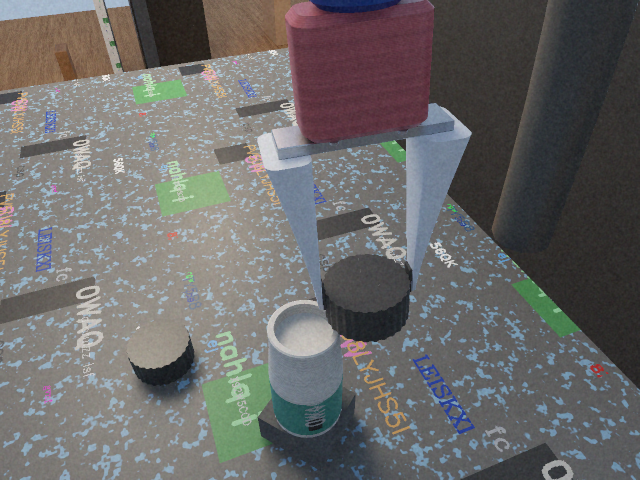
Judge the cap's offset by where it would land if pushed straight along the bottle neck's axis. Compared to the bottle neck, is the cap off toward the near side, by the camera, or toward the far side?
Toward the far side, 10.9 mm.
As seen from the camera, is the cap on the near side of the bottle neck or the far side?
far
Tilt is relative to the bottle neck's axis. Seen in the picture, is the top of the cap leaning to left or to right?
left
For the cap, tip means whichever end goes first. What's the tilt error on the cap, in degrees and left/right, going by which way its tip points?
4° right
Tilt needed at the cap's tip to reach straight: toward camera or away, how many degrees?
Away, 4°
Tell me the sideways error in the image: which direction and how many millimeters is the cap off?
Right, 40.8 mm
